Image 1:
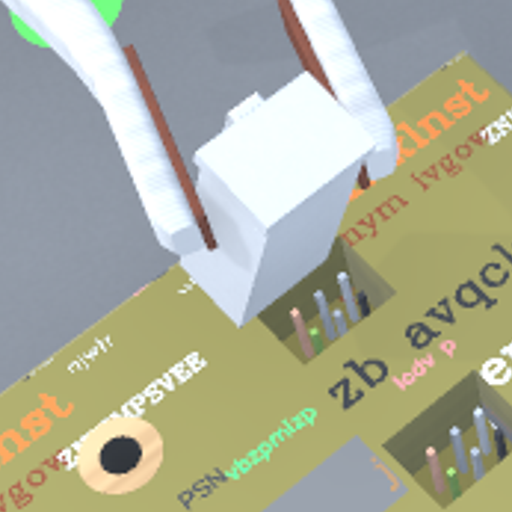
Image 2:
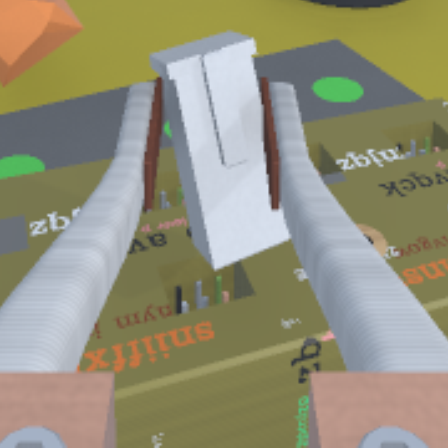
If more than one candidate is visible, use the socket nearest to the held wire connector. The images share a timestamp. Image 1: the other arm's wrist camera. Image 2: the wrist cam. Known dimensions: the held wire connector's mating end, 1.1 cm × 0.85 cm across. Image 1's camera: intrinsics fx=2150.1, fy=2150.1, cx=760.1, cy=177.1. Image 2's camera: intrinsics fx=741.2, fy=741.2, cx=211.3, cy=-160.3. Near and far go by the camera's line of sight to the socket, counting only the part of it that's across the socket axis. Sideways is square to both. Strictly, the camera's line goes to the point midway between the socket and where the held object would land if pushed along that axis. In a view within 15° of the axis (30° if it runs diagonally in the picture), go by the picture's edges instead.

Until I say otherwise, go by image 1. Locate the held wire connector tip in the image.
[253, 263]

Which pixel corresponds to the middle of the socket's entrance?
[322, 299]

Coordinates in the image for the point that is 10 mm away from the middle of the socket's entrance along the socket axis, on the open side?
[306, 249]

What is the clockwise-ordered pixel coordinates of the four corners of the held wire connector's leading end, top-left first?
[179, 265], [267, 198], [326, 260], [239, 329]

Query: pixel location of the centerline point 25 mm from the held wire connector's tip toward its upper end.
[284, 156]

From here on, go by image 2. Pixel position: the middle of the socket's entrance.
[205, 280]

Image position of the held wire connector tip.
[241, 243]

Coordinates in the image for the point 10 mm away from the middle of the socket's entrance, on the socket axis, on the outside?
[205, 216]

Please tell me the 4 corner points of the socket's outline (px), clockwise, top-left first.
[156, 266], [233, 248], [256, 294], [173, 315]

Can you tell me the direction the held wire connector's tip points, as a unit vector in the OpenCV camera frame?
[0.21, 0.98, -0.06]

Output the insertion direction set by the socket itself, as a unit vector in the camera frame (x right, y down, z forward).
[0.00, 0.98, 0.18]

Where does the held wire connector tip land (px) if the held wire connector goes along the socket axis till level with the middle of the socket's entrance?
[241, 292]

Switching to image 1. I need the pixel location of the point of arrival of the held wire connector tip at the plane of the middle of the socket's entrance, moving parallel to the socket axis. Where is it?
[266, 300]

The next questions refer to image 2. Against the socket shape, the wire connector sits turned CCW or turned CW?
CCW

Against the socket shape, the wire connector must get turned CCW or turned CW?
CW

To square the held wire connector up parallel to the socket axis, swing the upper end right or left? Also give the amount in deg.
Right, 12°

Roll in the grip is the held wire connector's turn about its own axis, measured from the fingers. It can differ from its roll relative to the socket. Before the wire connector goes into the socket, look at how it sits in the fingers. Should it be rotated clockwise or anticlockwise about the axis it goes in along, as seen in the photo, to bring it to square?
It should be rotated clockwise.

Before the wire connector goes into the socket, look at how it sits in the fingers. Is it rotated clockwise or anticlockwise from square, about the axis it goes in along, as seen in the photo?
It's rotated anticlockwise from square.

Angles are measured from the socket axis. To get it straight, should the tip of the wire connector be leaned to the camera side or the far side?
Lean it 13° to the far side.

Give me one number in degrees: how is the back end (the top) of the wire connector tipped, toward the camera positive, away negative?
-13°

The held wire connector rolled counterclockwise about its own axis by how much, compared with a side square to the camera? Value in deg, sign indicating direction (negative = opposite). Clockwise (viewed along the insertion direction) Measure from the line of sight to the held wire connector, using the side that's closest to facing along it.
17

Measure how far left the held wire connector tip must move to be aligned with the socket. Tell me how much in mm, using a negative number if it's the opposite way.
5.0

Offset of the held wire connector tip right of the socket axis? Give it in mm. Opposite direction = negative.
5.0

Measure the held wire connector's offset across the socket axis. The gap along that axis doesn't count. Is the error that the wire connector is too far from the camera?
No

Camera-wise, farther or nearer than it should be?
Nearer

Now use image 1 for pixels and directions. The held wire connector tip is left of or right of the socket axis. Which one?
Left

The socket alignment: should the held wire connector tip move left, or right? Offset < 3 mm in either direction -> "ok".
Right

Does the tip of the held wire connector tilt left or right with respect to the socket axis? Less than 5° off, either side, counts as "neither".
Left
